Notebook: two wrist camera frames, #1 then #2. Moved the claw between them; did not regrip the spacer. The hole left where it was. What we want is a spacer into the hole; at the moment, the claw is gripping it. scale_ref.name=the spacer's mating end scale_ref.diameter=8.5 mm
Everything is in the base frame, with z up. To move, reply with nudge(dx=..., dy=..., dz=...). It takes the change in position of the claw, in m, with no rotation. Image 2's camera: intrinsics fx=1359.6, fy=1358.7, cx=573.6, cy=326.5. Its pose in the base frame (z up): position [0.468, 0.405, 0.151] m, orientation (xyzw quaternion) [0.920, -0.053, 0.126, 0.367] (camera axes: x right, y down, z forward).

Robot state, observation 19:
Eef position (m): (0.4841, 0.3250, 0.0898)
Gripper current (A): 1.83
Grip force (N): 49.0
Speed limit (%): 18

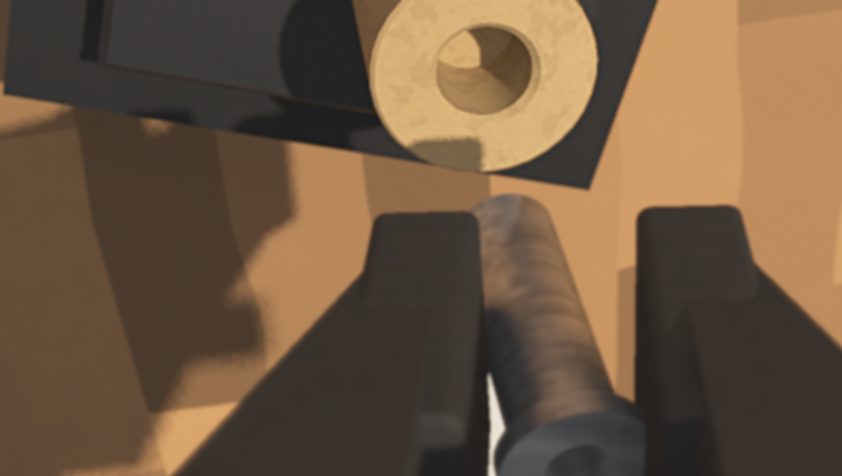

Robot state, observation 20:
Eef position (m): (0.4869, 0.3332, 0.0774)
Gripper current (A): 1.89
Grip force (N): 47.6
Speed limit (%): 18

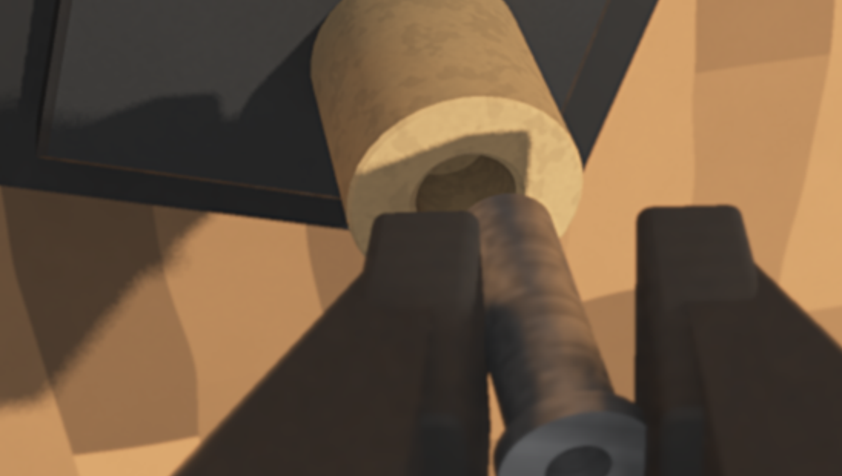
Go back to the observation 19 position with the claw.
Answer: nudge(dx=-0.0028, dy=-0.0082, dz=0.0124)
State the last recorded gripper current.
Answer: 1.89 A
